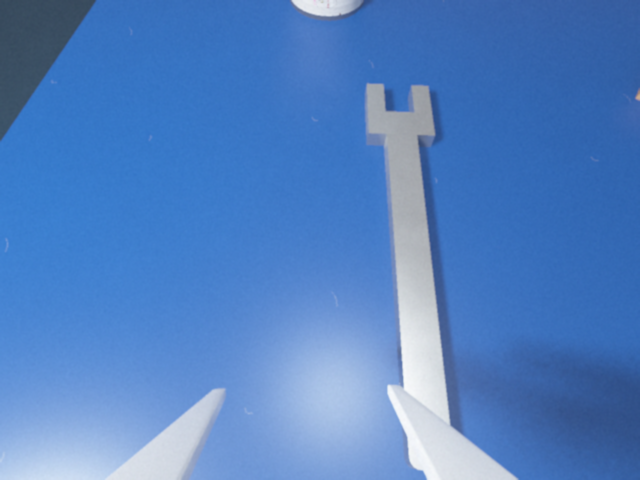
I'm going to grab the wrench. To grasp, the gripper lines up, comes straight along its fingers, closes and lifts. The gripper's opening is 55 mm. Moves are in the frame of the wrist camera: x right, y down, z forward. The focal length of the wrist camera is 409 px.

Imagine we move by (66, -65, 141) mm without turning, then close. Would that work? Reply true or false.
true

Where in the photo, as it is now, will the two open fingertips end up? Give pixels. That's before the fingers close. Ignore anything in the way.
(370, 220) and (450, 220)

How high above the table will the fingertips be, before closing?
7 mm

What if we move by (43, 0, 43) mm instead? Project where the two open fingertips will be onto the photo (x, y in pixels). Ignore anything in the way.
(345, 356) and (467, 354)

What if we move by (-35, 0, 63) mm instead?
(183, 344) and (296, 342)
